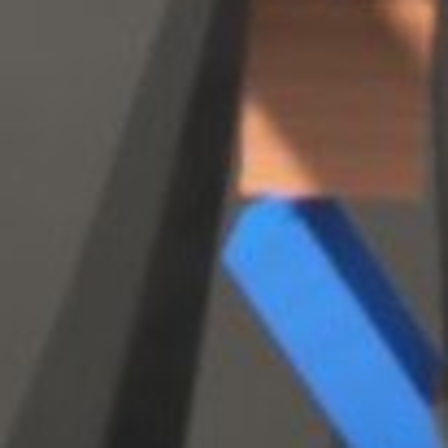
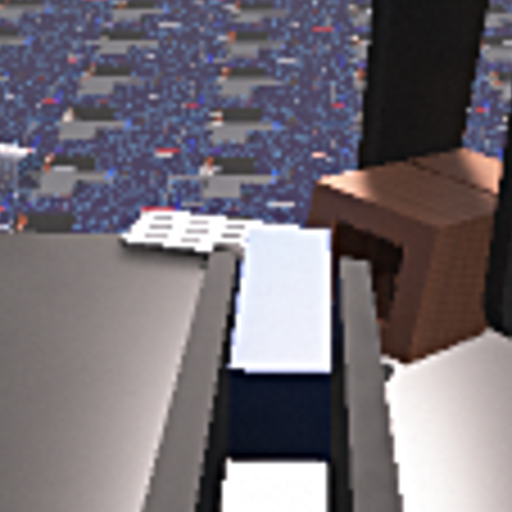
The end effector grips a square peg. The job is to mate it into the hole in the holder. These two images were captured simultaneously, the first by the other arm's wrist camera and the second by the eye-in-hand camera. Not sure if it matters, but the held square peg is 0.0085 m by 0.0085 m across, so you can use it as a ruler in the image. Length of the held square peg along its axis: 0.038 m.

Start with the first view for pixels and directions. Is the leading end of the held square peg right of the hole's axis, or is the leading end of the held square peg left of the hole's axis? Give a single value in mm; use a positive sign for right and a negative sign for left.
-5.5
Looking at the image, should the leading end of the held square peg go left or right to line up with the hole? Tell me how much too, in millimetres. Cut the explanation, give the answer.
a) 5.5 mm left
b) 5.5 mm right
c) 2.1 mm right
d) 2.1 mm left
b
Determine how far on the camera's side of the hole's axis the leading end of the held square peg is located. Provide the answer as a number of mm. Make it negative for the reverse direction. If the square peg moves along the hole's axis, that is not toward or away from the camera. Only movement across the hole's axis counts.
-0.5
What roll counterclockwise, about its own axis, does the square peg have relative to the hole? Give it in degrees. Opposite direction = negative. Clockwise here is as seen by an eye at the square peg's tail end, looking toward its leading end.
10
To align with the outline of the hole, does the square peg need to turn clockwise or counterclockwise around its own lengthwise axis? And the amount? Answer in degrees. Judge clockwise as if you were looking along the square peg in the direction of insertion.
clockwise, 10°
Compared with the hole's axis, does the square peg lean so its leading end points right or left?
left
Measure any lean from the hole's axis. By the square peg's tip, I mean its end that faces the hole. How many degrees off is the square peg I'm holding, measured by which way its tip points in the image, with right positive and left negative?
-35°
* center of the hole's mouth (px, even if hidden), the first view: (333, 160)
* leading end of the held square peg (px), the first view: (271, 214)
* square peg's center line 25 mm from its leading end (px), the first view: (411, 422)
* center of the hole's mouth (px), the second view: (360, 271)
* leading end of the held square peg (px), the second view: (288, 266)
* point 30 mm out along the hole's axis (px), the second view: (183, 325)
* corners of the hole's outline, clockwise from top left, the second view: (335, 220), (403, 248), (385, 323), (319, 294)
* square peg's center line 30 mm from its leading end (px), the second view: (281, 379)
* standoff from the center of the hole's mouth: 5.6 mm
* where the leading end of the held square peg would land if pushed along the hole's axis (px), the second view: (318, 257)
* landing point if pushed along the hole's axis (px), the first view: (274, 156)
